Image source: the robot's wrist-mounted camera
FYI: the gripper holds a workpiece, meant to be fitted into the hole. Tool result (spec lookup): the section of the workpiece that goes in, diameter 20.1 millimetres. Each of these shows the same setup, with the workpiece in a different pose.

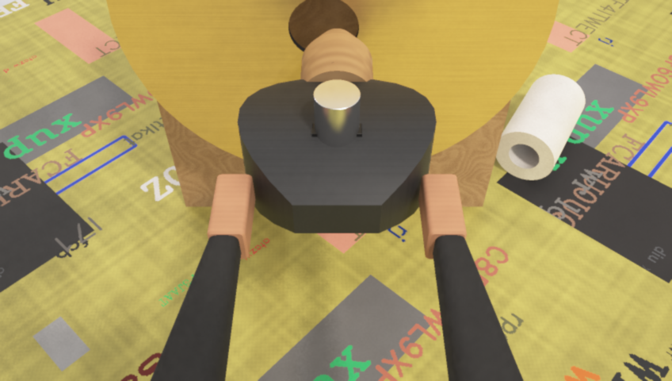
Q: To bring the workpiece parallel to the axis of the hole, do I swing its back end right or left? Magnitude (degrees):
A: 0°
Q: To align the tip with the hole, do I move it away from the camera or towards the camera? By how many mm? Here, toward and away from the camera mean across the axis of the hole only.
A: 3 mm towards
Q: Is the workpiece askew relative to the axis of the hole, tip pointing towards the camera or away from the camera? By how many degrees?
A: 0°
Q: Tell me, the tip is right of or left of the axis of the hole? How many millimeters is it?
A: 4 mm right

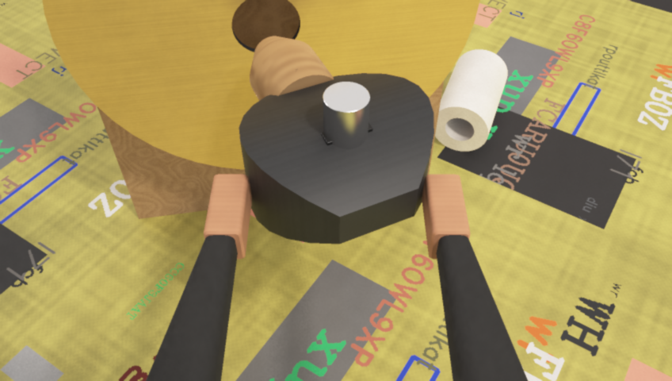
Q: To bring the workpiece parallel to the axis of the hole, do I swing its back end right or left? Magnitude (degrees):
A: 15° left
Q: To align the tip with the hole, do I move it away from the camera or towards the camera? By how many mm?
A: 0 mm
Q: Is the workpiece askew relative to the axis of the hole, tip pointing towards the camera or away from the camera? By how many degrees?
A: 1° towards
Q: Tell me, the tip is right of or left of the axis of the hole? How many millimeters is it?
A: 0 mm

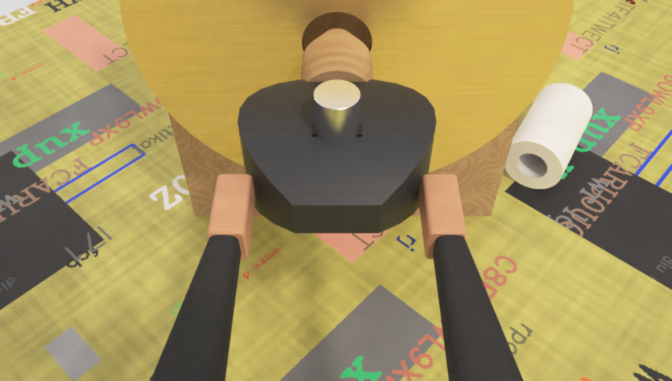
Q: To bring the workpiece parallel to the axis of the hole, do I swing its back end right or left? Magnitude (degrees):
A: 0°
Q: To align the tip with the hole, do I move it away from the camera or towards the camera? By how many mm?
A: 0 mm
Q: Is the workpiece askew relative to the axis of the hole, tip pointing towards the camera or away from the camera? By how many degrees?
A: 0°
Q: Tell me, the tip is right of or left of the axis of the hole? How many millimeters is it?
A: 0 mm

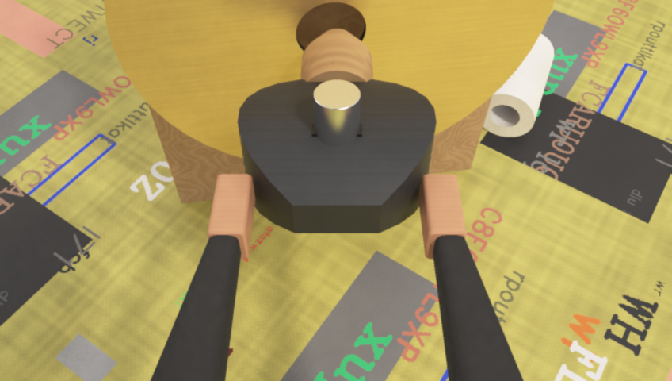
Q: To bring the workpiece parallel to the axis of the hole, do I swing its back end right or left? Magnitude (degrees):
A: 7° right
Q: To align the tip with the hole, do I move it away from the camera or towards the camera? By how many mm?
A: 3 mm towards
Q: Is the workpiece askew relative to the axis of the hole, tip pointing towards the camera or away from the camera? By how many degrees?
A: 8° away
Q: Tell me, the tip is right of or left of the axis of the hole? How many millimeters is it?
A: 1 mm right

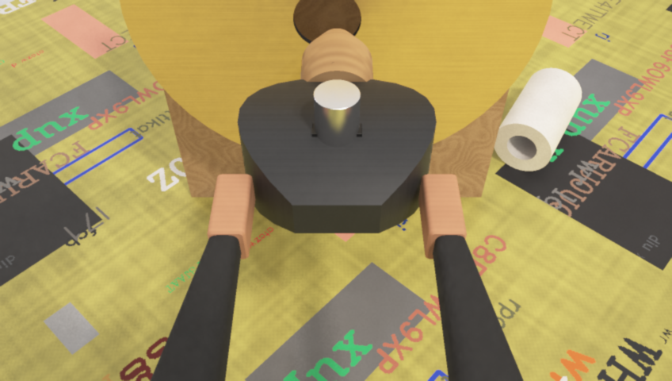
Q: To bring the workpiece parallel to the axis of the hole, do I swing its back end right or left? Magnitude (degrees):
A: 0°
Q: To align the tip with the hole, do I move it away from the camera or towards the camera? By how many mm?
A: 2 mm towards
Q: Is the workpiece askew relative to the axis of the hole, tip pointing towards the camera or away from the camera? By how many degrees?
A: 0°
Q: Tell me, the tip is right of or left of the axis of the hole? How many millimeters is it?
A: 3 mm right
